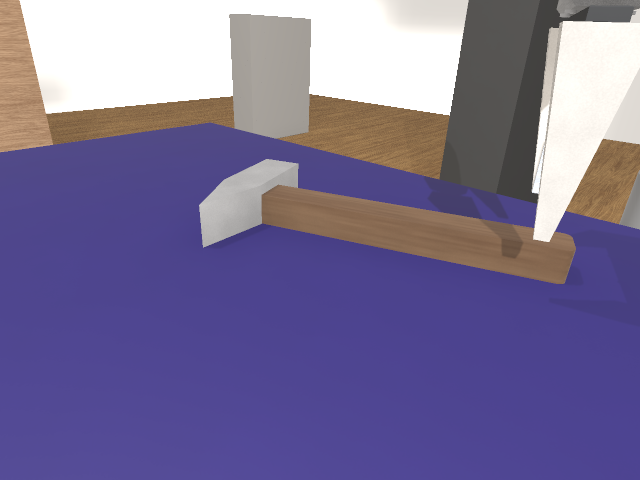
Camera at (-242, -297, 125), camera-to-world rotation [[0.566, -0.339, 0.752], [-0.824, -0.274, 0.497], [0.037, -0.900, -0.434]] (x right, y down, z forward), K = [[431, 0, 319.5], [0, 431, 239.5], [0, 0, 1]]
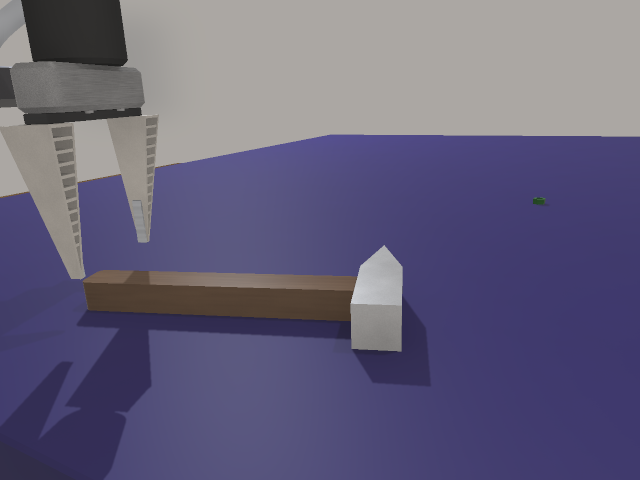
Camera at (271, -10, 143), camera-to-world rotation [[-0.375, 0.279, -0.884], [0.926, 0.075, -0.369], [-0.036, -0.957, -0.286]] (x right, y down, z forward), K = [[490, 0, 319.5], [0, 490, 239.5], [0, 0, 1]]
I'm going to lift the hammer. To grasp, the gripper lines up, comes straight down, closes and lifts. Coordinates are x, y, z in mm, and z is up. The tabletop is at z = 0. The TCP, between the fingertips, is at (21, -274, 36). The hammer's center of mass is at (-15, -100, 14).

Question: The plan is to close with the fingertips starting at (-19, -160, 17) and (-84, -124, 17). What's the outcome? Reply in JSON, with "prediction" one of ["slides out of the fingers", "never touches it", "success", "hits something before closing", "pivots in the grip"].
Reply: {"prediction": "hits something before closing"}
